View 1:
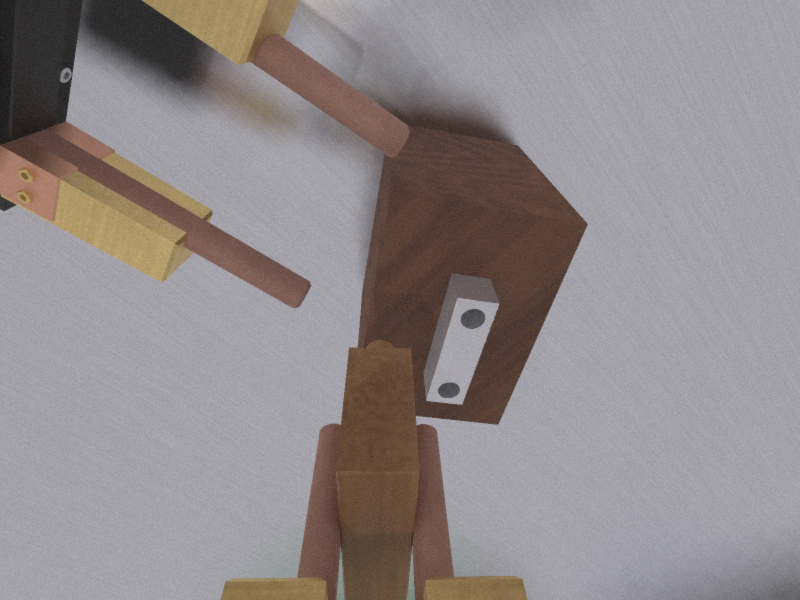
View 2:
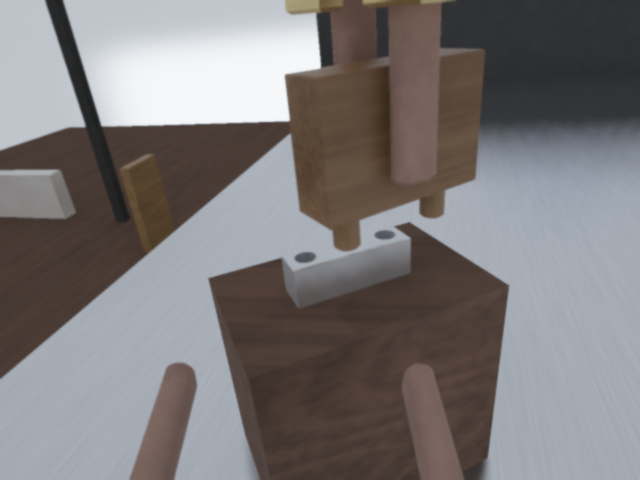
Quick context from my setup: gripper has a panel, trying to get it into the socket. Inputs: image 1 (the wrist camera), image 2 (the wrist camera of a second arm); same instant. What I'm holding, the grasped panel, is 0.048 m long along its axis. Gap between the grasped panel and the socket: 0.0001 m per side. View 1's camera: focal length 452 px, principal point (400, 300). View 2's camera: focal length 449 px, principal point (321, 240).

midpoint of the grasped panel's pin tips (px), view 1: (379, 390)
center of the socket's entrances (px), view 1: (460, 356)
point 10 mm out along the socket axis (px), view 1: (464, 376)
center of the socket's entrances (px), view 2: (346, 245)
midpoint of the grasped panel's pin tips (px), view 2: (391, 229)
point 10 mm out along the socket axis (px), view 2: (344, 221)
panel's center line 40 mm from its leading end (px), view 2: (389, 93)
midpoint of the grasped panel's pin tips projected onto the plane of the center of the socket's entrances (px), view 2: (392, 277)
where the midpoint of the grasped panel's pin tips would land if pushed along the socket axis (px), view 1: (380, 353)

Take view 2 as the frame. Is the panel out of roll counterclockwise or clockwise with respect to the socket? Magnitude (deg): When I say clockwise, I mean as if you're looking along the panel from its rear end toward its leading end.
counterclockwise, 8 degrees

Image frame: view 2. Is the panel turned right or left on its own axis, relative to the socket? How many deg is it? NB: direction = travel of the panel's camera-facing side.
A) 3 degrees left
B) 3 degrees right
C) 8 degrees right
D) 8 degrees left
C

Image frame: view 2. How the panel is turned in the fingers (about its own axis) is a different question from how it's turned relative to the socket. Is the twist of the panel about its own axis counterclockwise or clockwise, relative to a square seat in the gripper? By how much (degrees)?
0 degrees

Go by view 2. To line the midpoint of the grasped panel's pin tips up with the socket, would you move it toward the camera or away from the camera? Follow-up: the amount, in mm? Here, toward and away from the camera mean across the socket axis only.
away, 23.2 mm

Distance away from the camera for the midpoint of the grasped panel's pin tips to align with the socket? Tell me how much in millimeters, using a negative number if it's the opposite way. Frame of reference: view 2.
23.2

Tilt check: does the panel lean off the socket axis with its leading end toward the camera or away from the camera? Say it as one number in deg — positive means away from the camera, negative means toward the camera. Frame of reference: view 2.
0
